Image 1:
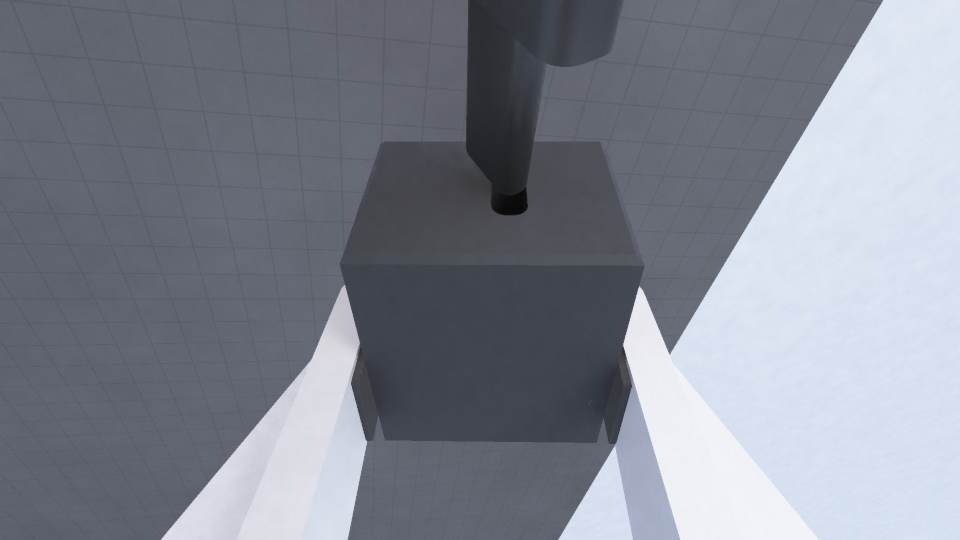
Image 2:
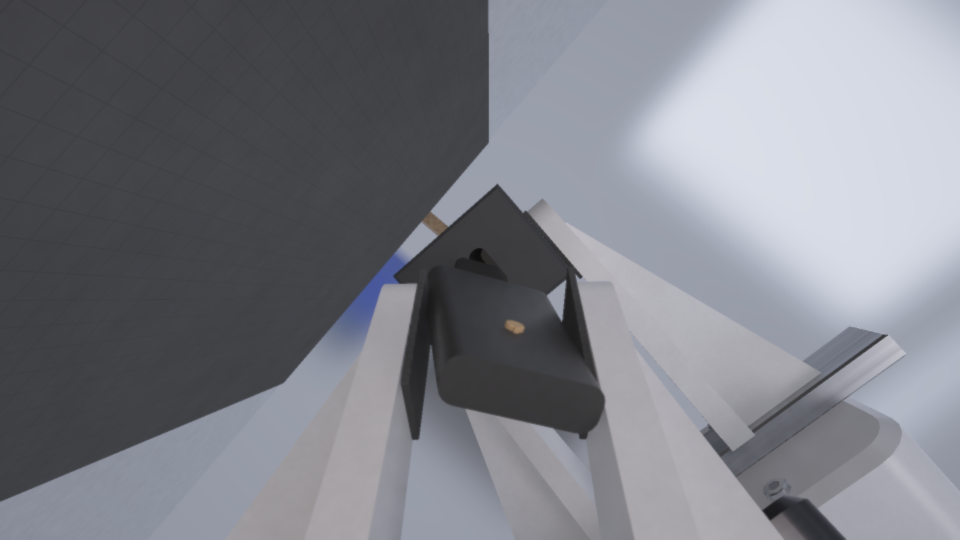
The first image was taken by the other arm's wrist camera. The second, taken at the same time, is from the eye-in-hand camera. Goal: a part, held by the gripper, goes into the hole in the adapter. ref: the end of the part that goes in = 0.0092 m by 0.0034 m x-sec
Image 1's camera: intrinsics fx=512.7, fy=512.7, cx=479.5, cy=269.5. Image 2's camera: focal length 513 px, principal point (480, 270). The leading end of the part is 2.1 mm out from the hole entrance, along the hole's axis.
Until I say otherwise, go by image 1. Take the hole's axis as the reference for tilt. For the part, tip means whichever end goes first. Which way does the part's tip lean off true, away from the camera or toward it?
Away

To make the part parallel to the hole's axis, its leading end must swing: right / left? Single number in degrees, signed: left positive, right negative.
-3

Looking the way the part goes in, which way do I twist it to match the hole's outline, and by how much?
Clockwise, 33°

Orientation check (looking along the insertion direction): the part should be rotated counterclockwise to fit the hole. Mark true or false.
False

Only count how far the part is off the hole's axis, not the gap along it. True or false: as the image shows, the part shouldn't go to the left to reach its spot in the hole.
True

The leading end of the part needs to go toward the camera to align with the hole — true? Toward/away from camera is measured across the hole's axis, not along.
yes

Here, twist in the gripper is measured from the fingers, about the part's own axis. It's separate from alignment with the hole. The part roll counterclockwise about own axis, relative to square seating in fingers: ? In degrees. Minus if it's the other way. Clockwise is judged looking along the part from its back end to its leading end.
-18
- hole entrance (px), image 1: (508, 189)
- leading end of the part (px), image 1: (495, 167)
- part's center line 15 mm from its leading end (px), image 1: (506, 43)
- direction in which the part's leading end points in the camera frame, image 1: [-0.04, 0.54, 0.84]
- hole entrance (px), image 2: (488, 268)
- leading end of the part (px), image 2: (477, 269)
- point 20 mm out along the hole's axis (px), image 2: (474, 276)
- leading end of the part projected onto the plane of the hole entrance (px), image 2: (478, 268)
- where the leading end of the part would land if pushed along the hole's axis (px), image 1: (495, 183)
